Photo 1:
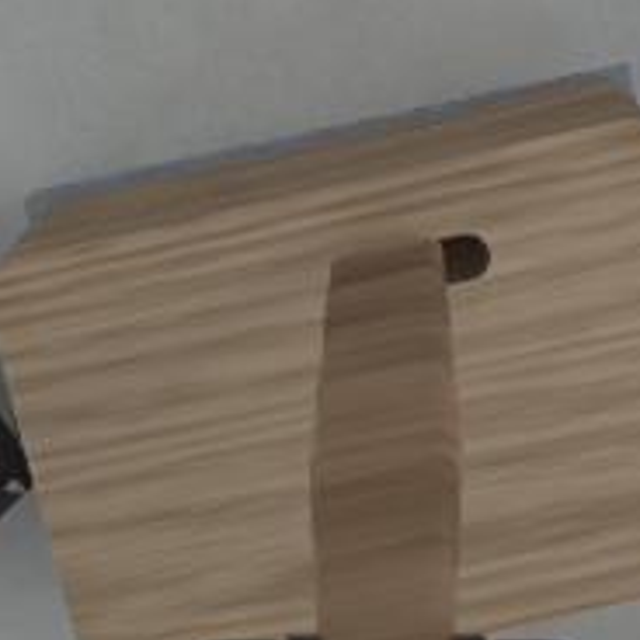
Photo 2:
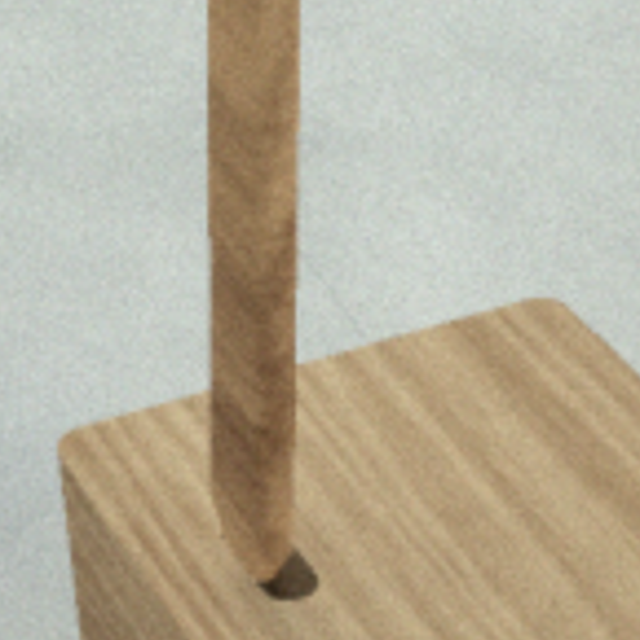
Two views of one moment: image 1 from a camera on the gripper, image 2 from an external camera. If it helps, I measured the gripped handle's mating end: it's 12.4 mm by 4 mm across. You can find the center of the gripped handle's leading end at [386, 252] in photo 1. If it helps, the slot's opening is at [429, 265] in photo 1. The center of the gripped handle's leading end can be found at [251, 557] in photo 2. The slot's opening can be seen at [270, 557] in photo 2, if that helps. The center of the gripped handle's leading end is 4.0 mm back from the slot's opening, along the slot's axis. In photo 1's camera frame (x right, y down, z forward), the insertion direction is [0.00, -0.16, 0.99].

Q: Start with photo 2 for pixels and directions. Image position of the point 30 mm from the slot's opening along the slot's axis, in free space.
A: [251, 272]
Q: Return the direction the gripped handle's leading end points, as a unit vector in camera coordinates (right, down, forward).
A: [0.02, 0.79, 0.62]
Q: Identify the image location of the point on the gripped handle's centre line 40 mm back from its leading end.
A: [252, 151]
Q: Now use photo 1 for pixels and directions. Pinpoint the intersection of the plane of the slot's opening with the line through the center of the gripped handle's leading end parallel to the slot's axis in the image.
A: [386, 244]
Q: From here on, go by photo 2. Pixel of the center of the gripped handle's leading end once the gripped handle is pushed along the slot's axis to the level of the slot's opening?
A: [253, 593]
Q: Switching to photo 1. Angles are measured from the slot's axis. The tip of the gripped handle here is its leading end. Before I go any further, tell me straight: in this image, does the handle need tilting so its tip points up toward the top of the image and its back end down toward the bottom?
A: No
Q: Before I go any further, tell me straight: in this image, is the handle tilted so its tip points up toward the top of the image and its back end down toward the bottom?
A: Yes
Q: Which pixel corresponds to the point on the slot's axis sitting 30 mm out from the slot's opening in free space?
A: [434, 332]
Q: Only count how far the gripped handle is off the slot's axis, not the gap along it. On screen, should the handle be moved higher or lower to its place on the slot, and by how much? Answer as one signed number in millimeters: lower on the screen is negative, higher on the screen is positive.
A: -2.4 mm
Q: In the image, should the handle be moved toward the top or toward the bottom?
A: Bottom
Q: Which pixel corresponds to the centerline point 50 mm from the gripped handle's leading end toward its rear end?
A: [386, 410]
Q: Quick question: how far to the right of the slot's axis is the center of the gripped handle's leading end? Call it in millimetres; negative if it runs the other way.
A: -4.8
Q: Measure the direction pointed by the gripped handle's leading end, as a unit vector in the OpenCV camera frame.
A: [0.00, -0.22, 0.98]
